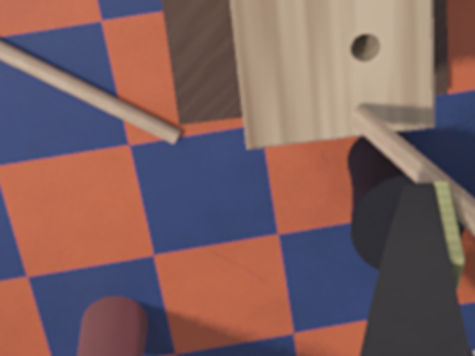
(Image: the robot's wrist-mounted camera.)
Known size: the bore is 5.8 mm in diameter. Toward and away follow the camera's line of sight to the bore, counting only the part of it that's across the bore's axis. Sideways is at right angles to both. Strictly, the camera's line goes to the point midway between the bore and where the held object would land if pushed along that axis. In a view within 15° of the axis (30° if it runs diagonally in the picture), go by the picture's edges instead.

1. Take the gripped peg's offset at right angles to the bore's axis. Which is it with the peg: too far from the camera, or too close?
Too far from the camera, 11 mm.
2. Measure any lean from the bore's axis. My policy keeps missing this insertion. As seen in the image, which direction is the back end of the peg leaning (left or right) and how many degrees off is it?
Right, 14 degrees
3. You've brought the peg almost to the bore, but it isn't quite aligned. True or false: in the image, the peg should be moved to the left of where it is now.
False
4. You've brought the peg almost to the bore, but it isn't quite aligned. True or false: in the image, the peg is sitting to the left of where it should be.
True
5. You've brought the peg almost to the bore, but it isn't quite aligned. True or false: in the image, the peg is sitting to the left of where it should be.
True
